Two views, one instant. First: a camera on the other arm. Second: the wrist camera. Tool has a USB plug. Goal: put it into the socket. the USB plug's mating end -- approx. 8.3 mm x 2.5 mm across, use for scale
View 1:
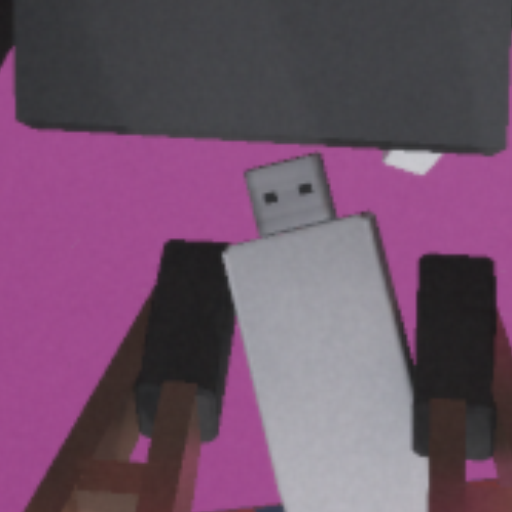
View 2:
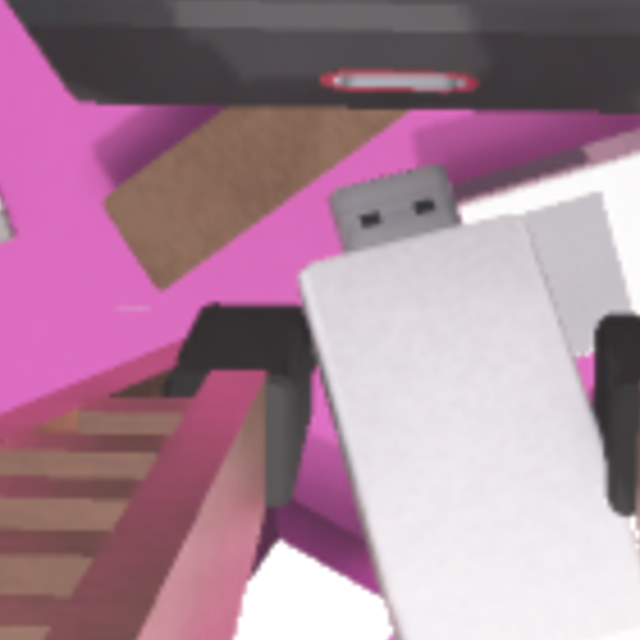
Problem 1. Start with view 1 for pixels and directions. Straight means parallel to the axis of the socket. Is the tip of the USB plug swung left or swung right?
It's swung left.
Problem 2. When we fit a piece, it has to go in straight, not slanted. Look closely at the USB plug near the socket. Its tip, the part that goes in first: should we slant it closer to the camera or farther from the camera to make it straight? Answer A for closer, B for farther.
A
